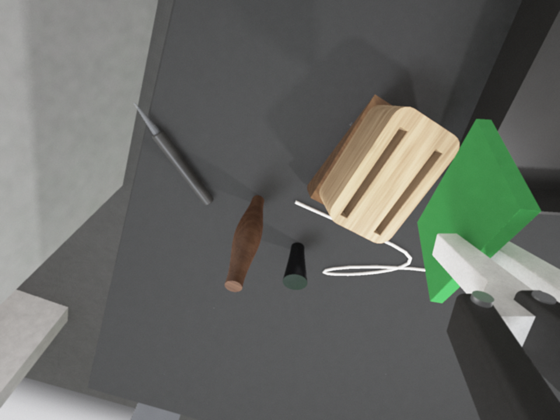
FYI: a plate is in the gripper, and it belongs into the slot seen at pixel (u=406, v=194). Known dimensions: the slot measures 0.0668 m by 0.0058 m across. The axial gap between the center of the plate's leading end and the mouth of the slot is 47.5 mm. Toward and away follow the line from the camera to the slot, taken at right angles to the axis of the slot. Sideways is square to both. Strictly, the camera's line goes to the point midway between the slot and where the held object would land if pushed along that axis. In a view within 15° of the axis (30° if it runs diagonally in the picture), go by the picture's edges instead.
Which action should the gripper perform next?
Tilt the plate's rear end 30° up in the image, pivoting on its leading end. Turn it 29° clockwise, as seen from its rear end. Move the plate 0.0177 m down in the image and 0.0179 m away from the camera. Then push it straight in.
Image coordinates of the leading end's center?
[447, 180]
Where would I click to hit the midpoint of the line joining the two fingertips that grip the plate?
[463, 244]
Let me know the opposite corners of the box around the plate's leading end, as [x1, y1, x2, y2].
[417, 118, 491, 223]
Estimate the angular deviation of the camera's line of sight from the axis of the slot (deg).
33°
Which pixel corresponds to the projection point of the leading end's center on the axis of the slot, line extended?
[449, 225]
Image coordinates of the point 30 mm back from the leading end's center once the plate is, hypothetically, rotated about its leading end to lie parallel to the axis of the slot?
[494, 203]
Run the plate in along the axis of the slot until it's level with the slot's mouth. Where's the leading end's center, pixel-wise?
[402, 159]
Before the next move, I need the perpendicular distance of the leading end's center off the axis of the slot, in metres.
0.0251 m
